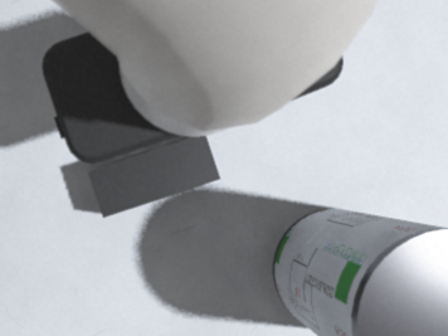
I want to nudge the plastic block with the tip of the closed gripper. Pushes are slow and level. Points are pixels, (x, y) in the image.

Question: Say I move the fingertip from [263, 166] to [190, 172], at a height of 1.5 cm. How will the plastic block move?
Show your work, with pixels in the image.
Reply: In the image, it goes mostly left.
The center of mass is at [152, 175].
The push's line passes through the center of mass.
Pushing left, through the center of mass, slides it with almost no turn.
Answer: It slides along with almost no turn.
